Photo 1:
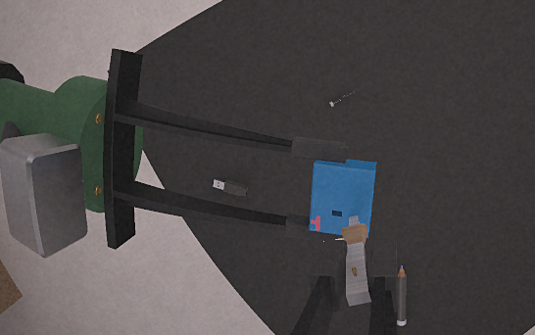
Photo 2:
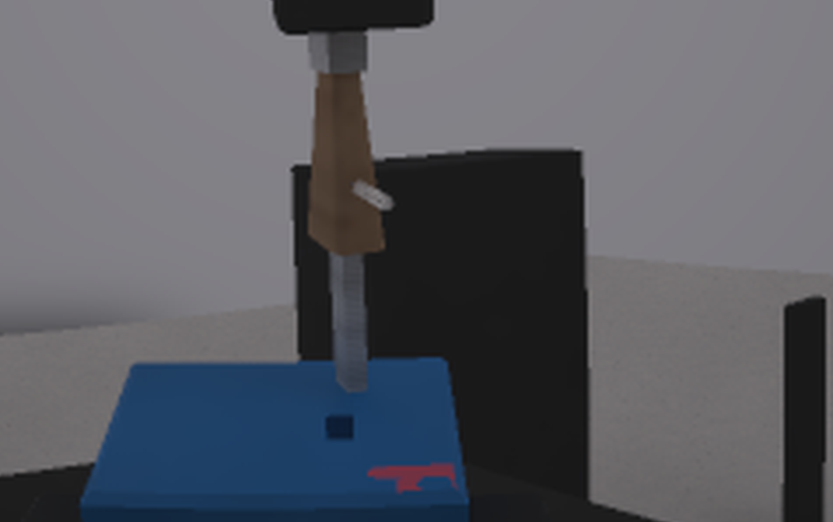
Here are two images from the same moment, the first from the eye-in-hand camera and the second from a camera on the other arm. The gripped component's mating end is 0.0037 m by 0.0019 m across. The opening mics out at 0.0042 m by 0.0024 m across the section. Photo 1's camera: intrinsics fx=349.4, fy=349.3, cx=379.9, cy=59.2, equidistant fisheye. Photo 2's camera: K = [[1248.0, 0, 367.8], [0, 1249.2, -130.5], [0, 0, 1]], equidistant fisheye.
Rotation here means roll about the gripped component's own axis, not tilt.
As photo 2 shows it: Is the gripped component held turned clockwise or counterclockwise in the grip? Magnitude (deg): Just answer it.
11 deg counterclockwise
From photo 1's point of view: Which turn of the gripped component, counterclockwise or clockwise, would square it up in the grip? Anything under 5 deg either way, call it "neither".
Clockwise
